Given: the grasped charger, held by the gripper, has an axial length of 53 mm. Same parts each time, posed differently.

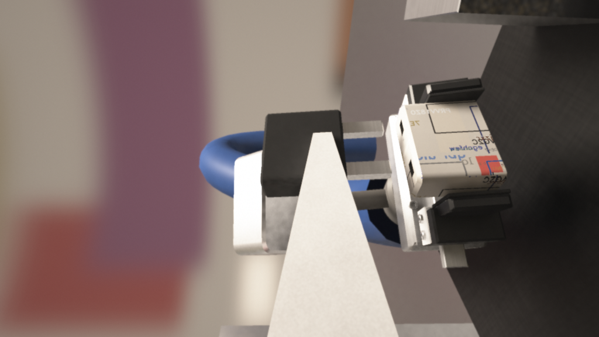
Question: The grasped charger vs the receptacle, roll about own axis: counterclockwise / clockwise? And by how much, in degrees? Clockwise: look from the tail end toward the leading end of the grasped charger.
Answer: 0 degrees

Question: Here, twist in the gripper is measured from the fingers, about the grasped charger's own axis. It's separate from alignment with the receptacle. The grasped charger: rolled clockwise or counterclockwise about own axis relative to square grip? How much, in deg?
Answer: 0 degrees

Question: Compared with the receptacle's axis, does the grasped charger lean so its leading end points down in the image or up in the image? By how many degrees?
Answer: 0 degrees

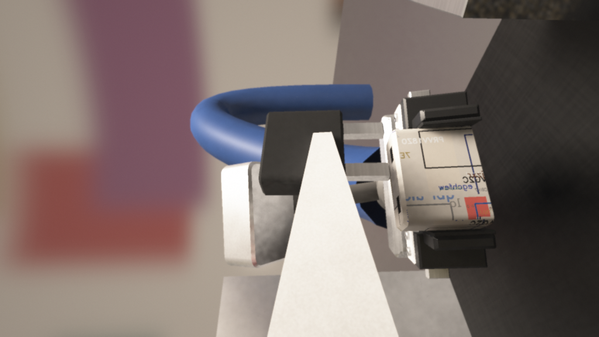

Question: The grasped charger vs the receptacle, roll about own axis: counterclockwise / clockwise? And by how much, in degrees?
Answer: Counterclockwise, 12 degrees

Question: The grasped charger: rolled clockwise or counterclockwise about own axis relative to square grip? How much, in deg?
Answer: 0 degrees

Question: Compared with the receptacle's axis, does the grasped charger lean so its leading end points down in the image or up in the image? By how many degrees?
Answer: Down, 2 degrees

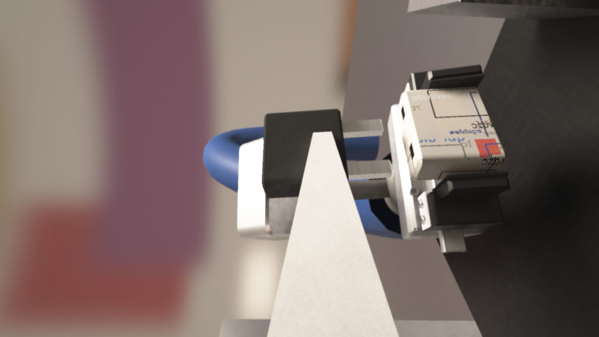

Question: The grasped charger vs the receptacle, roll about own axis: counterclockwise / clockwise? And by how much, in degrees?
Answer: Clockwise, 2 degrees

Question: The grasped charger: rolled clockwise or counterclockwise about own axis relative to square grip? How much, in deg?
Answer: Clockwise, 2 degrees

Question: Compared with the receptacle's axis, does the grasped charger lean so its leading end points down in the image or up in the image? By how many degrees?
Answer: Up, 1 degree

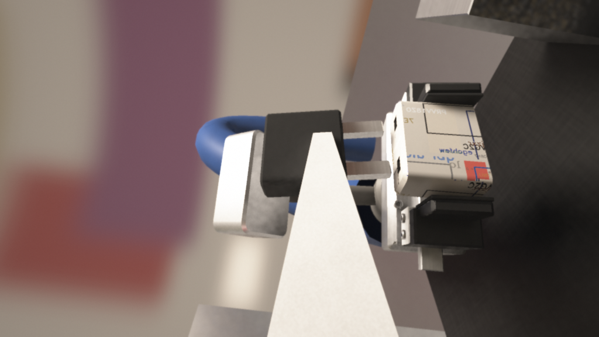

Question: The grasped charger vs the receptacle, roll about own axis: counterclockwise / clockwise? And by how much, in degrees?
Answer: Counterclockwise, 1 degree

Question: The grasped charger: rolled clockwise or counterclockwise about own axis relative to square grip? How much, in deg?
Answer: 0 degrees

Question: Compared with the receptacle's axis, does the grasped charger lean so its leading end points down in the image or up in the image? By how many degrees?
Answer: Up, 7 degrees

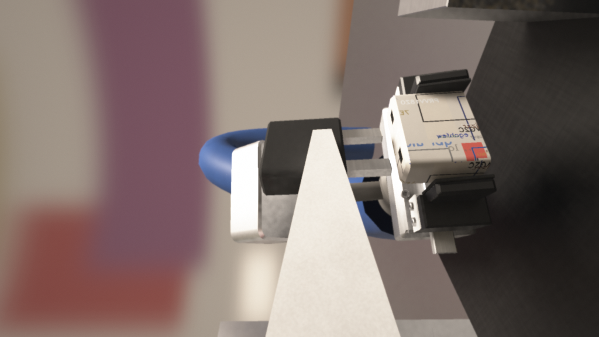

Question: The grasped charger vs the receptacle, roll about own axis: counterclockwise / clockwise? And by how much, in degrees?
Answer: Counterclockwise, 15 degrees

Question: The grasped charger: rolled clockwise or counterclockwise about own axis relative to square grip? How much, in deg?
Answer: Counterclockwise, 15 degrees

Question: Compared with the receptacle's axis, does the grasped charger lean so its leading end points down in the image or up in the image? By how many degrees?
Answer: 0 degrees

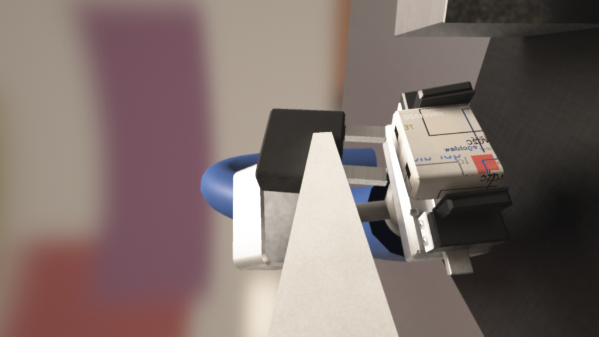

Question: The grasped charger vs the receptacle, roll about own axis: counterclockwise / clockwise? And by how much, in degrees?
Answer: Clockwise, 4 degrees

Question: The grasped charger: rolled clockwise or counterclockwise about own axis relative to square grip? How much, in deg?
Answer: 0 degrees

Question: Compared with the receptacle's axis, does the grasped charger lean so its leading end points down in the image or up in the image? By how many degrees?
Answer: Down, 9 degrees

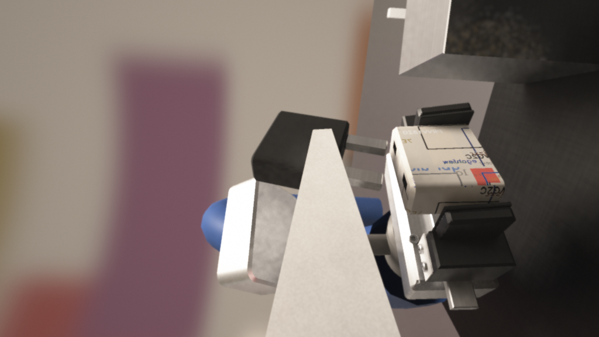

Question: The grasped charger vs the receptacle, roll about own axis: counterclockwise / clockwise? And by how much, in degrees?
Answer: Clockwise, 1 degree

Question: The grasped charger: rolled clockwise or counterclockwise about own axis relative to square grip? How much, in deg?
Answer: Counterclockwise, 14 degrees

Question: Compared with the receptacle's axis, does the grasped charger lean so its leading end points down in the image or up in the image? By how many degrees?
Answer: Down, 12 degrees

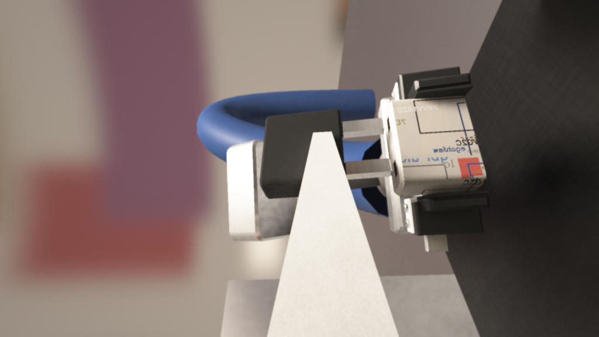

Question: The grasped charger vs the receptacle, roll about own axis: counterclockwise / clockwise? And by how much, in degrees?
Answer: Counterclockwise, 9 degrees

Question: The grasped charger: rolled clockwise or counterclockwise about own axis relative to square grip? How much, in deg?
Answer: 0 degrees

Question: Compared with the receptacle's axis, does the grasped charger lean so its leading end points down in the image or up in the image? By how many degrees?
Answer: Up, 2 degrees
